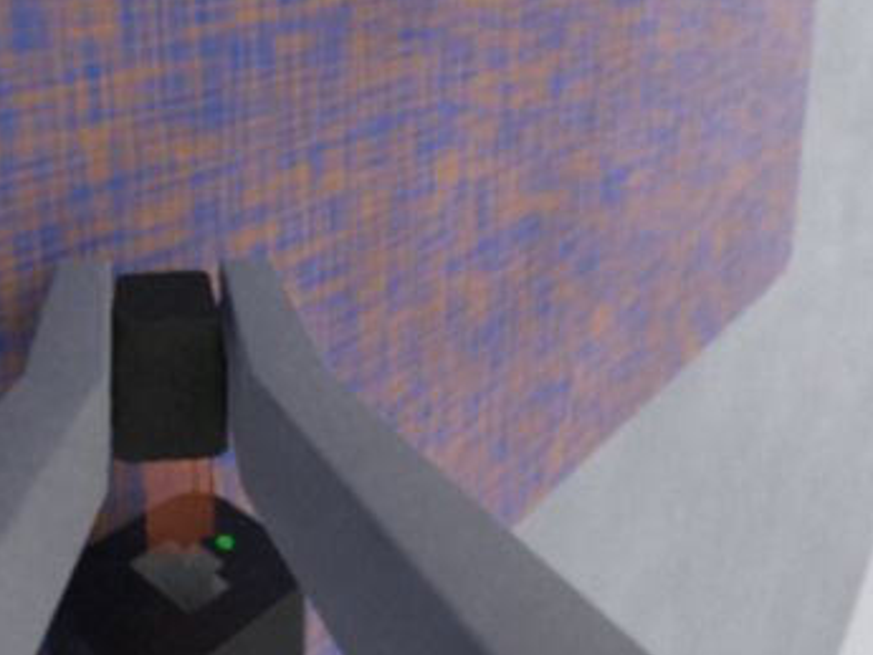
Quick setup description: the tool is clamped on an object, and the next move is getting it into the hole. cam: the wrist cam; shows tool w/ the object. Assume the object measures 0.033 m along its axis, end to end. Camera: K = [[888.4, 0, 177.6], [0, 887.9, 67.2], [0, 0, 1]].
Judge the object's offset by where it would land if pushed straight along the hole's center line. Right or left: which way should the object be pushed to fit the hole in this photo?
It should be pushed to the right.
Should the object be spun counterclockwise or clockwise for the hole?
Counterclockwise
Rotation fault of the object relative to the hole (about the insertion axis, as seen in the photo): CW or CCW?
CW
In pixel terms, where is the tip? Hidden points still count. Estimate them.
[171, 526]
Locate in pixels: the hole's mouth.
[178, 574]
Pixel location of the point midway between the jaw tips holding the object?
[164, 309]
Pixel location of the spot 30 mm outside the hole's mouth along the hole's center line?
[172, 369]
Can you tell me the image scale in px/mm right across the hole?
7.4
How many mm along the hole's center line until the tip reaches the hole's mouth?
6.7 mm
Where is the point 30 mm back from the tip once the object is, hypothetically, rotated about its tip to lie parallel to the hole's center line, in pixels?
[165, 318]
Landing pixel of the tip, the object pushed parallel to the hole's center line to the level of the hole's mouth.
[173, 570]
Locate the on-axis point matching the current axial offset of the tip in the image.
[177, 530]
